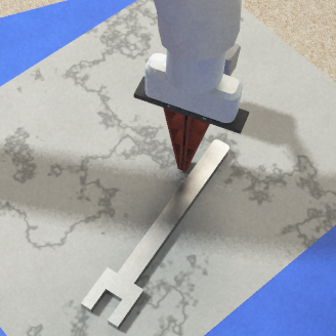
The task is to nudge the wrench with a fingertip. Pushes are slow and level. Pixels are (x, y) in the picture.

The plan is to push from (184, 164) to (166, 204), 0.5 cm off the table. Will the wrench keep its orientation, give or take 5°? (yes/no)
yes
